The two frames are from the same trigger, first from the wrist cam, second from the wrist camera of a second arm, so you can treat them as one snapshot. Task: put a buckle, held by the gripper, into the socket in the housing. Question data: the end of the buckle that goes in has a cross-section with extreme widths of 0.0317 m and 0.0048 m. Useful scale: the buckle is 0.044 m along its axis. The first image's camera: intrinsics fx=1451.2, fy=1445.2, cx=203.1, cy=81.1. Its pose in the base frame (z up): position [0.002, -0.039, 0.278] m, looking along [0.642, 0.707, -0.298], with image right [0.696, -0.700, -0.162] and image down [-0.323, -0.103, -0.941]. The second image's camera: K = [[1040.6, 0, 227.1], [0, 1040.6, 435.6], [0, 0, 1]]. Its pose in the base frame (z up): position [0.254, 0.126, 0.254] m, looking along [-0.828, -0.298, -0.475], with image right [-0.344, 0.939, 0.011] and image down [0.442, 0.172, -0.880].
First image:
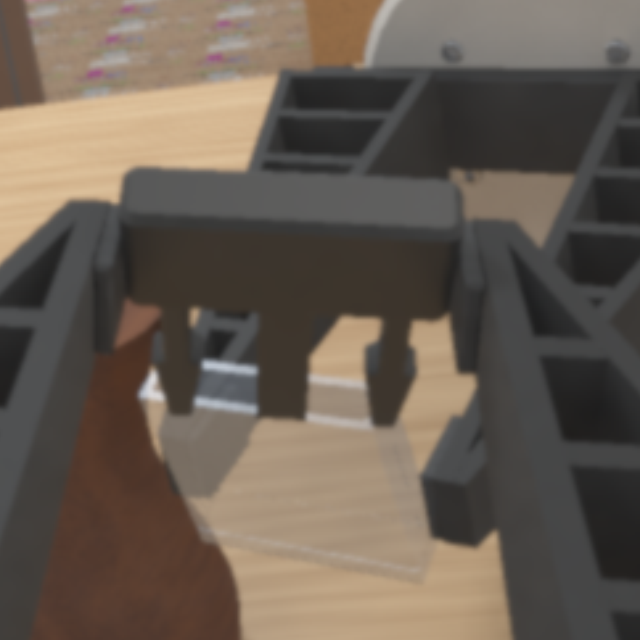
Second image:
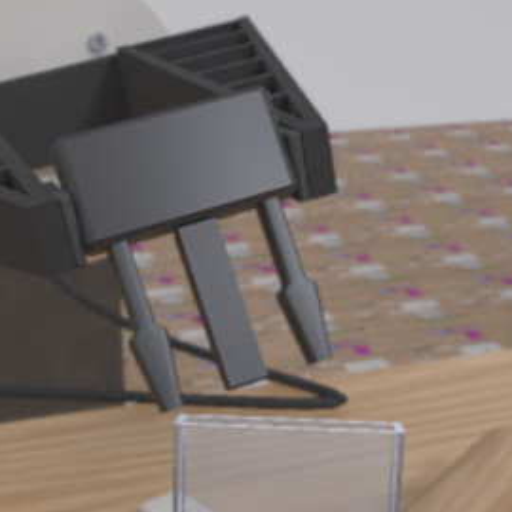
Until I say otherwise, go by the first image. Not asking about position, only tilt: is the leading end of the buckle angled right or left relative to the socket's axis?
Left

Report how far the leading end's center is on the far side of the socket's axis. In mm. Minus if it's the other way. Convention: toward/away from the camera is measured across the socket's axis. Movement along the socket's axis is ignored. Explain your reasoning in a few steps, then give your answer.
The first image: leading end at (281, 404), socket at (261, 390)
The second image: leading end at (247, 385), socket at (288, 423)
Let g be the gap along the axis, d the offset away from the first image's camera, and s the offset to the right in the first image
s ≈ 1.9 mm
In the first image it looks -2.5 mm out along the axis: 0.73 g + 0.68 d = -2.5
In the second image it looks 5.8 mm out along the axis: 0.98 g - 0.15 d - 0.12 s = 5.8
Solving: g = 4.8 mm, d = -8.8 mm
Answer: -8.8

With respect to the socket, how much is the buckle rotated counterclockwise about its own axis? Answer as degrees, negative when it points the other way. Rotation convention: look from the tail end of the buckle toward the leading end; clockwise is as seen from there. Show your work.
Across its leading end, its midline runs from (169, 397) to (395, 410)
Matched to the socket, that would run from (178, 366) to (390, 443)
So it's rolled about 18° counterclockwise
Answer: 18

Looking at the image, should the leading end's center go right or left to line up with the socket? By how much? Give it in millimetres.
Left, 1.9 mm

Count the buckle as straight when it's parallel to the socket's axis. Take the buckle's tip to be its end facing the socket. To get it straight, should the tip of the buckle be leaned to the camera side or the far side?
Lean it 20° to the camera side.

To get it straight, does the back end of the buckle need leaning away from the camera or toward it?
Away from the camera
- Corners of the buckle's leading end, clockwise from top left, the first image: (170, 381), (395, 393), (395, 428), (167, 415)
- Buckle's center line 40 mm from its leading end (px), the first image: (289, 220)
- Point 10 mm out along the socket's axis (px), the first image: (240, 337)
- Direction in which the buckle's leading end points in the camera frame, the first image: [0.02, 0.65, 0.76]
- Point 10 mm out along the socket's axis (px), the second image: (291, 358)
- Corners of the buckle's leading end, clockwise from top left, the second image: (160, 414), (164, 412), (333, 356), (323, 360)
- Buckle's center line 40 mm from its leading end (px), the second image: (166, 143)
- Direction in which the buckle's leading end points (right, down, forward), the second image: [0.32, 0.95, 0.03]
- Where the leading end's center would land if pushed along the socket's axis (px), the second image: (246, 414)
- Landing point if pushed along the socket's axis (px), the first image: (291, 430)
